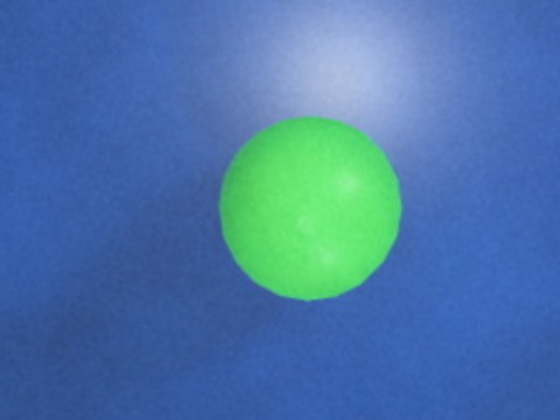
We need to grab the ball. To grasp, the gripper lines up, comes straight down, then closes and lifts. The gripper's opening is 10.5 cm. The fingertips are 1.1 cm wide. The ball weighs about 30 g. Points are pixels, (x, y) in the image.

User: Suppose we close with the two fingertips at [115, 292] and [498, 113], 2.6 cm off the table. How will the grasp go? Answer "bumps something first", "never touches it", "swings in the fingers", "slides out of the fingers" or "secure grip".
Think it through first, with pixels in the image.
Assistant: Way in: clear.
The fingers overlap it by 1.9 cm from their tips.
Width at the pads: 4.3 cm
Once gripped, the pads press on it about 10° from head-on.
Weight: about 30 g
Center of mass: [310, 206], 0.2 cm horizontally from the middle of where it's gripped
The pads can hold that.
Answer: secure grip
